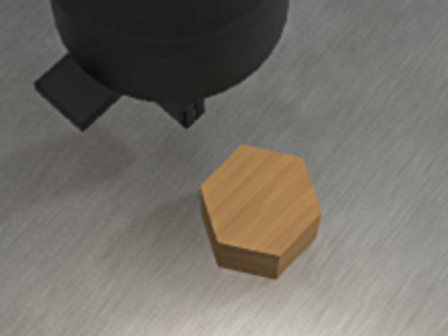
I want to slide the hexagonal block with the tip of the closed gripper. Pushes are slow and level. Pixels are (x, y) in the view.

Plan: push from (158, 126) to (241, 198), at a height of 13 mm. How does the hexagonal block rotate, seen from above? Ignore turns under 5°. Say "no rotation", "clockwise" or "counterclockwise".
no rotation
